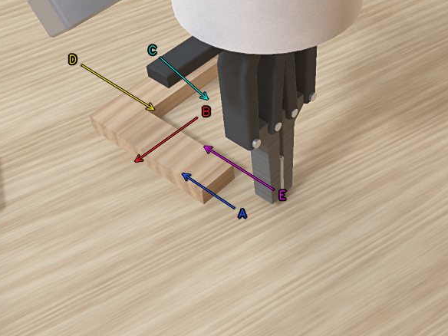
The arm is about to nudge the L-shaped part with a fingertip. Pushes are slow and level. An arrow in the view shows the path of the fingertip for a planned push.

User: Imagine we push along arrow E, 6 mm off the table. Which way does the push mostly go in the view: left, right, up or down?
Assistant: left

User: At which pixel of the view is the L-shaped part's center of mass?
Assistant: (165, 119)

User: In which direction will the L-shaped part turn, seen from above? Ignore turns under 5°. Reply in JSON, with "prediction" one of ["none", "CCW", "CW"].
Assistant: {"prediction": "none"}
